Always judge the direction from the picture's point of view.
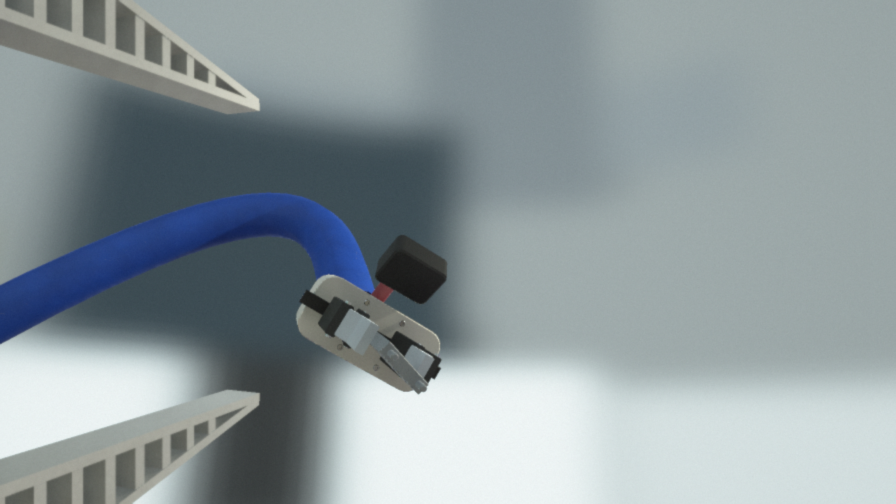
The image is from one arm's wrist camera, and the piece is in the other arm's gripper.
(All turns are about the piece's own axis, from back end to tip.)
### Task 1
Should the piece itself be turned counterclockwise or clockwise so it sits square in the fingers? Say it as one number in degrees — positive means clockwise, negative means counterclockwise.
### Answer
-17
